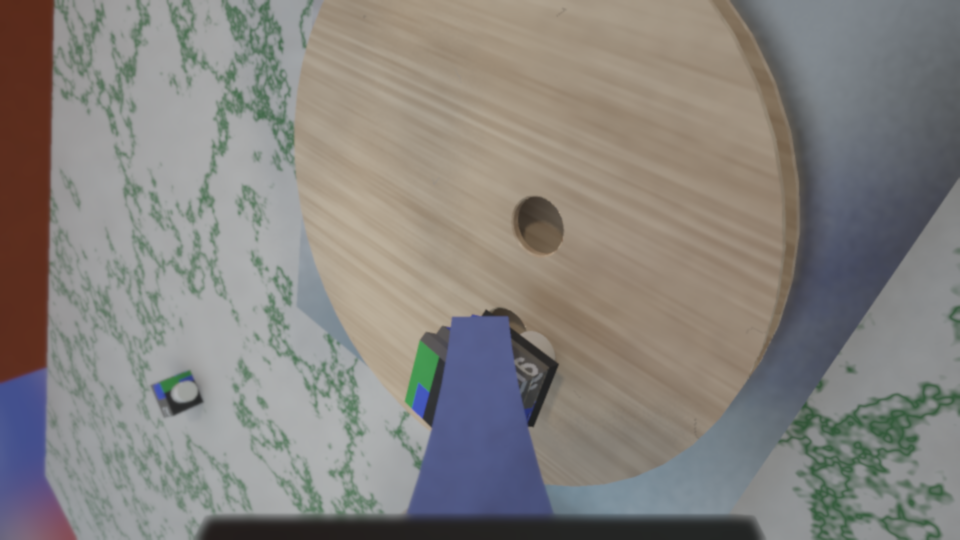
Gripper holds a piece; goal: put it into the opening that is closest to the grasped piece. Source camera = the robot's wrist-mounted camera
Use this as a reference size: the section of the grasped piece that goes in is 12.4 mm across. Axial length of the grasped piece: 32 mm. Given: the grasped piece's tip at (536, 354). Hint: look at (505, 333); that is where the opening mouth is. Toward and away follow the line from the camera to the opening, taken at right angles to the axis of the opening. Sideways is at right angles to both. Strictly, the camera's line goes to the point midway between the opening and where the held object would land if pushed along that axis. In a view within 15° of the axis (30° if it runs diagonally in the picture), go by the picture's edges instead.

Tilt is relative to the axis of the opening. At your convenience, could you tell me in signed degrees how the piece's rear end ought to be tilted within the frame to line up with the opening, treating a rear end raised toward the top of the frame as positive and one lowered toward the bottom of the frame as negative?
-5°
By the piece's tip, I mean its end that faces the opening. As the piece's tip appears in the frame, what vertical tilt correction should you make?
Tip tilted up
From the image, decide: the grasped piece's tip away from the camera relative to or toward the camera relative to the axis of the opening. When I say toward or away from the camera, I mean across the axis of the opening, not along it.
toward
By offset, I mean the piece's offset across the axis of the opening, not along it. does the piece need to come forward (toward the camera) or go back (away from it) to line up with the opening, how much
back, 6 mm
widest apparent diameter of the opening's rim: 54 px
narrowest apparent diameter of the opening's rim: 38 px
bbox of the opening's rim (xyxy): [484, 308, 527, 359]
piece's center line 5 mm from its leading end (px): (523, 360)
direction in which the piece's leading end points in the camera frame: [0.67, -0.20, 0.71]
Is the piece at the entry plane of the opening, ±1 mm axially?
yes
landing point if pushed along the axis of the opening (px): (538, 352)
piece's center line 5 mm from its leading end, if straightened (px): (524, 361)
